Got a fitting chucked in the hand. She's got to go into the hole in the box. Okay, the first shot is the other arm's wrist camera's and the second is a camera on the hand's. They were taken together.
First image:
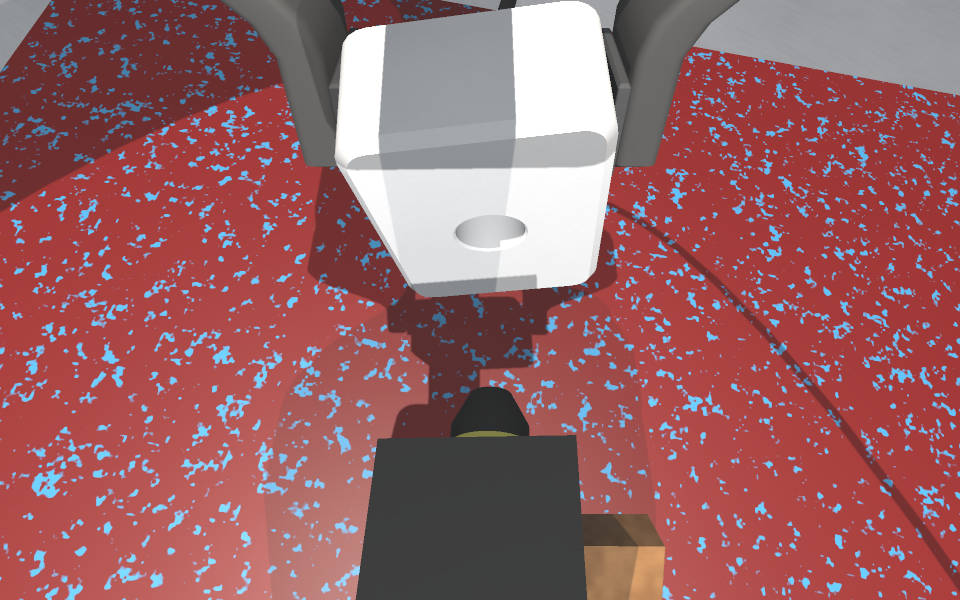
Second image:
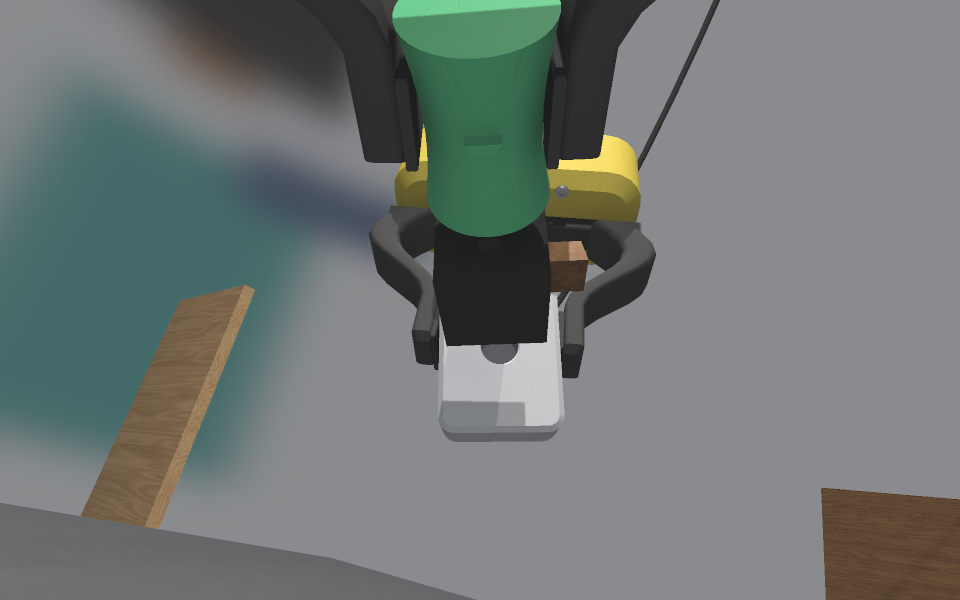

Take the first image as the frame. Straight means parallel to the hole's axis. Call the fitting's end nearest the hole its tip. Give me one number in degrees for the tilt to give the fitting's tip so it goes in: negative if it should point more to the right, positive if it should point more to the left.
+4°
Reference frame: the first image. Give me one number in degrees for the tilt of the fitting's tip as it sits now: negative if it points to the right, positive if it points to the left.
-4°
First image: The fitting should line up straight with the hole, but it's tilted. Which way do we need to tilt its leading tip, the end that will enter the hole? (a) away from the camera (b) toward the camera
b
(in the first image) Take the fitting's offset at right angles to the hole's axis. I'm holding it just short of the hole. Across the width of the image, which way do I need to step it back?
To the right.
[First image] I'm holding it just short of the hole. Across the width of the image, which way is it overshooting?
To the left.
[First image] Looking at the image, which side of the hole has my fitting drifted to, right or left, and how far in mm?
Left, 1.2 mm
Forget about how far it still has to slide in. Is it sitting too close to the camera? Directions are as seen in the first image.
No
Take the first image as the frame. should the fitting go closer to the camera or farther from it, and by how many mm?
closer to the camera, 0.8 mm
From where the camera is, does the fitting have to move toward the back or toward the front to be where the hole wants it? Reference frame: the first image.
front
